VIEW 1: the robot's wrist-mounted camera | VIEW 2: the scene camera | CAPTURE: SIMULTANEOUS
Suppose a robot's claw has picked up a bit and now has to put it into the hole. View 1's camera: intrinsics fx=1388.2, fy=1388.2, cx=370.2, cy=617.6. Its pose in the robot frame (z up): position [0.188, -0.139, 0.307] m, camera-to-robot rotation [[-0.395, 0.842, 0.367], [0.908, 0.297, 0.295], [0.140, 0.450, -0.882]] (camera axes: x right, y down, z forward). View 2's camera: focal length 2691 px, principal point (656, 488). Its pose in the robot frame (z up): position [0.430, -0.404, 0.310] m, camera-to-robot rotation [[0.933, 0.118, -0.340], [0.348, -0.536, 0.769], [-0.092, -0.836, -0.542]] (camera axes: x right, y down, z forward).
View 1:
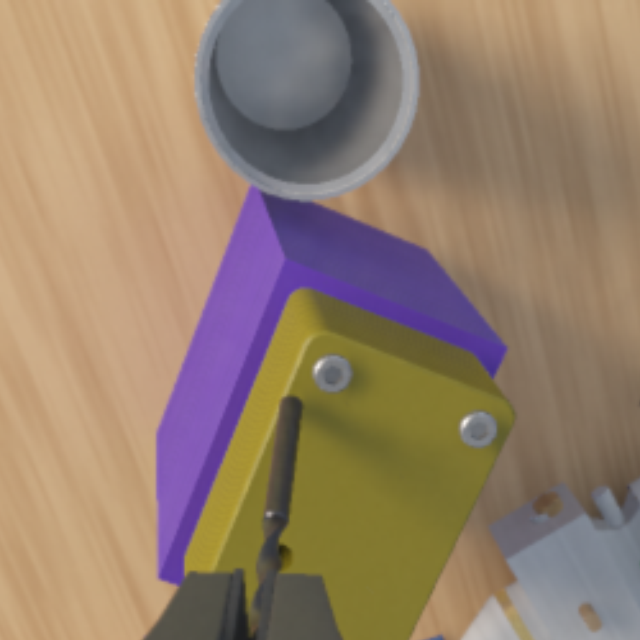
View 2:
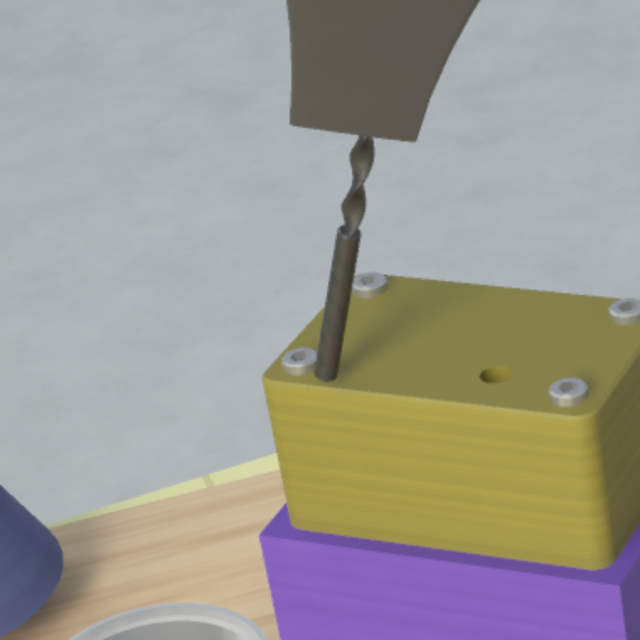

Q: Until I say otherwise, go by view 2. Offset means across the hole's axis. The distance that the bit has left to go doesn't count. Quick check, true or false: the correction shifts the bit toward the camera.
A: True
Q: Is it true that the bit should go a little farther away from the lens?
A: No
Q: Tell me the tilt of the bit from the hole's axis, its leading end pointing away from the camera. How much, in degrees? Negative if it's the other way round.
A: 12
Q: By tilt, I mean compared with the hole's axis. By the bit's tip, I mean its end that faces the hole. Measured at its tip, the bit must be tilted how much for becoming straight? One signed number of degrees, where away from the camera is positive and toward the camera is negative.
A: -12°
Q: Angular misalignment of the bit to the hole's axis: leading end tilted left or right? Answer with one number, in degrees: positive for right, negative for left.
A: -15
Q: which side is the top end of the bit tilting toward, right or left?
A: right
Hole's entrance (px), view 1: (277, 558)
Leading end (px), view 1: (291, 403)
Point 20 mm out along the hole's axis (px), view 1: (288, 614)
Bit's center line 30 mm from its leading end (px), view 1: (274, 532)
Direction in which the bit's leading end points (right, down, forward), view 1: [0.04, -0.69, 0.72]
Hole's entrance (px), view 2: (496, 374)
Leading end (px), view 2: (325, 375)
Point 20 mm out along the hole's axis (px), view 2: (479, 257)
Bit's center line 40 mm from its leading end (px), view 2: (360, 163)
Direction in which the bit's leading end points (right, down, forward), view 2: [-0.21, 0.73, 0.65]
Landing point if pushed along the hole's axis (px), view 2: (326, 383)
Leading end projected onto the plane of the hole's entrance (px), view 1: (290, 400)
